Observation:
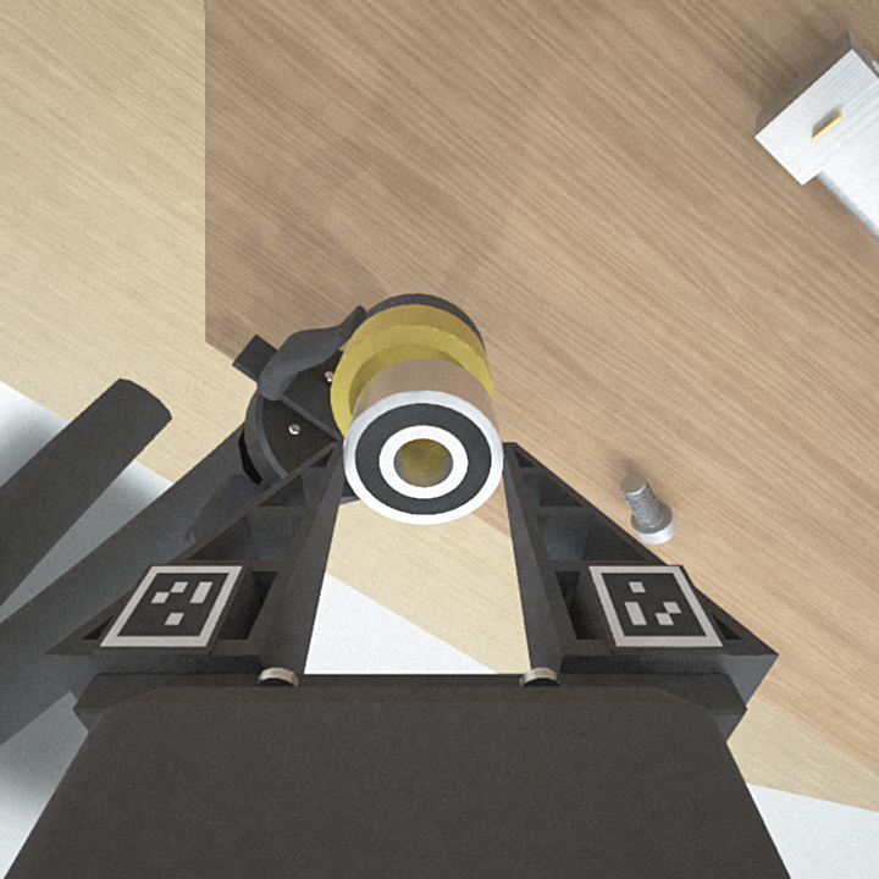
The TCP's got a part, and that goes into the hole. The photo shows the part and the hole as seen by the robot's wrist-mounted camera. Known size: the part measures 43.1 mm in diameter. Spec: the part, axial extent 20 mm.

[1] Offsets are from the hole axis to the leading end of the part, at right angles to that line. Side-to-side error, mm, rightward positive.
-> 4 mm
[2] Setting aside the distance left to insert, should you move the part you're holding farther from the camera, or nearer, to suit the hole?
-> Farther
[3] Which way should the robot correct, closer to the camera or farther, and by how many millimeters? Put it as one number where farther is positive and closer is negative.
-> +4 mm
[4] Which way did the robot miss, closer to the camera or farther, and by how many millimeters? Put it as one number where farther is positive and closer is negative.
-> -4 mm
